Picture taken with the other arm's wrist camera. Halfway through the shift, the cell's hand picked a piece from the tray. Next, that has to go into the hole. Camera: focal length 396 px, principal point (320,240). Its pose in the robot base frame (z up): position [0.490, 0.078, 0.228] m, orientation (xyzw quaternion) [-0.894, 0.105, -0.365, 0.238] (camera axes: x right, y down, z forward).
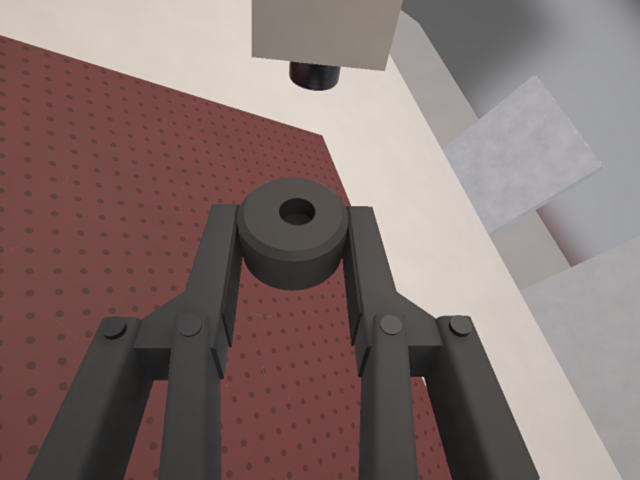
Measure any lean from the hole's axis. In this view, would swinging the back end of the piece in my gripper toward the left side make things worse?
No
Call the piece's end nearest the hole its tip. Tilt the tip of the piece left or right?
Right
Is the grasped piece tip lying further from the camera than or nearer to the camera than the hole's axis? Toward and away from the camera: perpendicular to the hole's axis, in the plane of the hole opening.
Nearer
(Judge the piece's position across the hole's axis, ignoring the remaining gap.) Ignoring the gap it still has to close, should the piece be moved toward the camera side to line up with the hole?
No
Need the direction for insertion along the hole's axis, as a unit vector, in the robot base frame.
[0.50, -0.23, -0.83]
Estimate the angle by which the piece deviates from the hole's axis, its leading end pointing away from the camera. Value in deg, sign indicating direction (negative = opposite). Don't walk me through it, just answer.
-4
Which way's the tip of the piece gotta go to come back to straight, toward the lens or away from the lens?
Away
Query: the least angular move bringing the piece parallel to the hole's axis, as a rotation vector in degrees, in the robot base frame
[1, -5, 2]
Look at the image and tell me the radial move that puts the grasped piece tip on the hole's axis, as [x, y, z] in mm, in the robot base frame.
[-0.6, 3.5, -1.3]
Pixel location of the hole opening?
(297,211)
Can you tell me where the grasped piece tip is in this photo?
(313,78)
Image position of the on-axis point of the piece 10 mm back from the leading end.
(320,19)
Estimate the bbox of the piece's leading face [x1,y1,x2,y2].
[289, 67, 337, 90]
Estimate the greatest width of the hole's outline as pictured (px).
37
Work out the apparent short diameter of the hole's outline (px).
27
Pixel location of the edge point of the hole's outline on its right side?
(315,212)
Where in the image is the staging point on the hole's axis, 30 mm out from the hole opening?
(299,113)
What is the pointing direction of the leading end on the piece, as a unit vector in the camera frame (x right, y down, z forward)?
[-0.12, 0.66, 0.74]
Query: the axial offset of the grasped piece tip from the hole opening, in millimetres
39.4
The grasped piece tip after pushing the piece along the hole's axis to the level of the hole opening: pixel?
(306,220)
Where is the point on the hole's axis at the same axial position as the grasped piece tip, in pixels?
(300,69)
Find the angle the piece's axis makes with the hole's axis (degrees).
5
